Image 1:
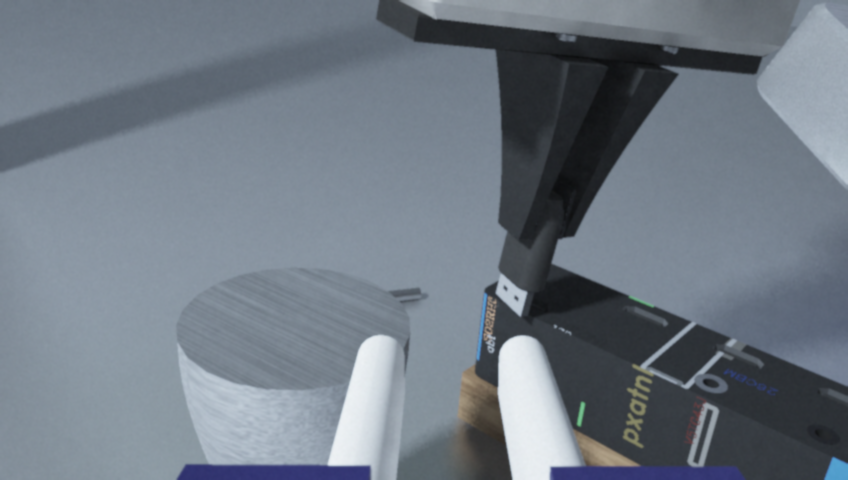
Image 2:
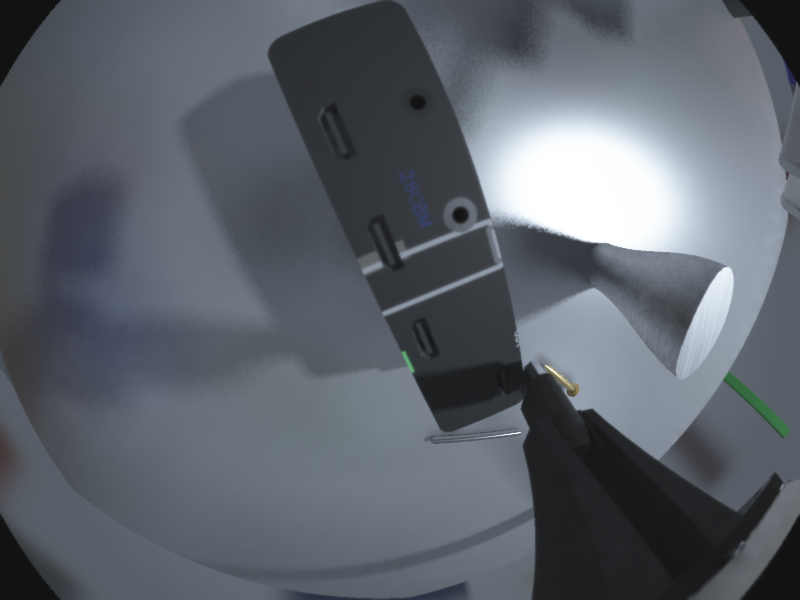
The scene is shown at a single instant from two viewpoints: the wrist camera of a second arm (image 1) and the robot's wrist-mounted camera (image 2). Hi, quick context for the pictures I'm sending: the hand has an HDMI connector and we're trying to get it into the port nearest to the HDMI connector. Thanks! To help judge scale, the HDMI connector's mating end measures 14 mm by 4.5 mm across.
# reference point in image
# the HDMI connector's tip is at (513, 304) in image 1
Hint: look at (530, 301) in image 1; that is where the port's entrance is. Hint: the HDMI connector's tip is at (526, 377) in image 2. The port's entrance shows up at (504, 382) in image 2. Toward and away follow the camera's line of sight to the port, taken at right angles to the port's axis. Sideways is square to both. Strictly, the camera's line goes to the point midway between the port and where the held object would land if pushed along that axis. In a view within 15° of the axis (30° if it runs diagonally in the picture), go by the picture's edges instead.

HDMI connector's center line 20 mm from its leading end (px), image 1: (529, 246)
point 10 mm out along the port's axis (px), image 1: (534, 273)
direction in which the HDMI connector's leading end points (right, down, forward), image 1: [-0.19, 0.90, 0.40]
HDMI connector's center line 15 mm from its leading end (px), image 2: (543, 405)
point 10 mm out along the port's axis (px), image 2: (516, 401)
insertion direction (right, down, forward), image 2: [-0.11, -0.40, 0.91]
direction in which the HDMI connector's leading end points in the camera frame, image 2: [0.00, -0.38, 0.93]
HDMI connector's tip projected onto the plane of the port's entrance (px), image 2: (525, 374)
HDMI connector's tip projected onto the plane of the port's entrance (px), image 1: (513, 308)
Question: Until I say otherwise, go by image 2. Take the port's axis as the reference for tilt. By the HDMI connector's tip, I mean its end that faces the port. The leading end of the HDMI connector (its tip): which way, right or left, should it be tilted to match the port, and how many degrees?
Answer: Left, 4°
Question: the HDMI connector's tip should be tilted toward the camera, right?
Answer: yes
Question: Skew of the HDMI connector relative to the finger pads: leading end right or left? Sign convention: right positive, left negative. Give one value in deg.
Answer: 0
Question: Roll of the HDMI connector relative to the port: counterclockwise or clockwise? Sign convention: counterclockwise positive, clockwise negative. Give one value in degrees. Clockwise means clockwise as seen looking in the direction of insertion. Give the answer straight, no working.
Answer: -22
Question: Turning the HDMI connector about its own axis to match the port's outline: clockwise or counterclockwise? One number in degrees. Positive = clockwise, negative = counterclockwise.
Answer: -22
